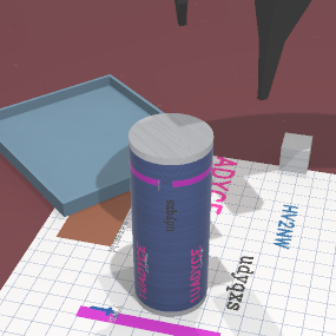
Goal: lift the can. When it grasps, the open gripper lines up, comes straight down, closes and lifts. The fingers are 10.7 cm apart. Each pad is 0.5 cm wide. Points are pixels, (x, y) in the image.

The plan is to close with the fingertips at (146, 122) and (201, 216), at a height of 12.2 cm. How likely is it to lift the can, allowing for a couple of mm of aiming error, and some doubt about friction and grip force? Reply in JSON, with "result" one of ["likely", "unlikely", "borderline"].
{"result": "likely"}
